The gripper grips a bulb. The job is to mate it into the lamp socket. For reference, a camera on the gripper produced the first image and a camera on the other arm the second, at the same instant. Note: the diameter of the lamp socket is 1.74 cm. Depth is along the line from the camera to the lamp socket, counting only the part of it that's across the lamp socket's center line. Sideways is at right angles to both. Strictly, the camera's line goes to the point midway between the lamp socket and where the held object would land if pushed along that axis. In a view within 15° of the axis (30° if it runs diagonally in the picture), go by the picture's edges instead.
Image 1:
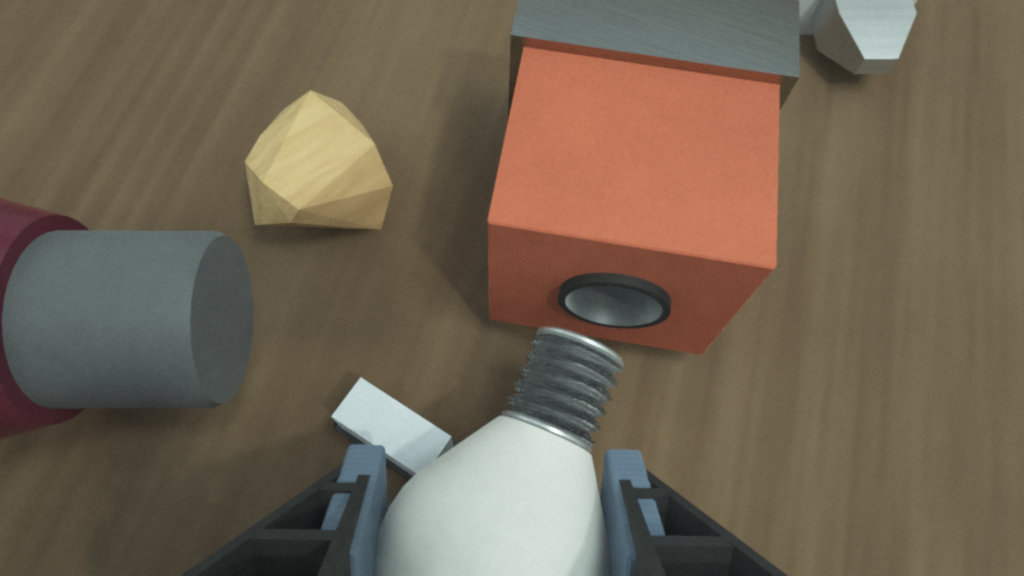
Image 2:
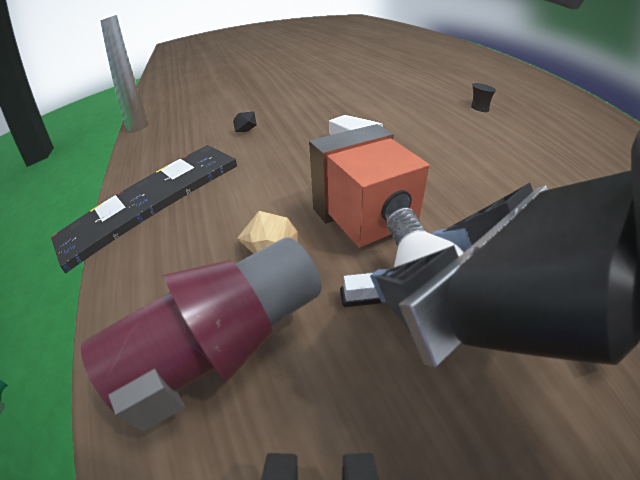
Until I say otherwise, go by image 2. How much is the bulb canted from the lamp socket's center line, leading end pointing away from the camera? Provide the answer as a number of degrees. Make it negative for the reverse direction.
3
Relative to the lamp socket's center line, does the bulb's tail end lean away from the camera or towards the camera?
Towards
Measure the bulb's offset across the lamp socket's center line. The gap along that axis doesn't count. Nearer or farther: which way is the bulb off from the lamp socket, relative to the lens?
Nearer
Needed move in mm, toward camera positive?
-3.1 mm
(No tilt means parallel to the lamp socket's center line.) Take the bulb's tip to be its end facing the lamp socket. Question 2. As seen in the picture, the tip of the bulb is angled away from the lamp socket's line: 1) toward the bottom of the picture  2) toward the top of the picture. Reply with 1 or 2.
2
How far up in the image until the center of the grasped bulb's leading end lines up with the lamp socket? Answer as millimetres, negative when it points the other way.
3.6
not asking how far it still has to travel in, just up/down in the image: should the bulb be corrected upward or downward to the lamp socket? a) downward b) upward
b
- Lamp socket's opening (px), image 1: (613, 307)
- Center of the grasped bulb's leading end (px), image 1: (581, 345)
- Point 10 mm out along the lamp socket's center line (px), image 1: (607, 359)
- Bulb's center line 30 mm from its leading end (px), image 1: (514, 510)
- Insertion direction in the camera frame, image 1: [0.17, -0.90, 0.40]
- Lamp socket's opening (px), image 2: (397, 207)
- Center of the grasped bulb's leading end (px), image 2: (400, 218)
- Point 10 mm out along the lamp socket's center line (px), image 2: (409, 217)
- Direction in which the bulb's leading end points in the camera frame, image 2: [-0.25, -0.75, 0.61]
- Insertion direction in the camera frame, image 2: [-0.47, -0.60, 0.65]
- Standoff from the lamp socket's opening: 8.3 mm
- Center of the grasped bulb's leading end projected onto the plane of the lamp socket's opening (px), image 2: (391, 210)
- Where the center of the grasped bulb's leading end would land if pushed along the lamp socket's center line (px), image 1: (587, 302)
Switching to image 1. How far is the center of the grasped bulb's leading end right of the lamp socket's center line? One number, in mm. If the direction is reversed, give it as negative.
-4.8
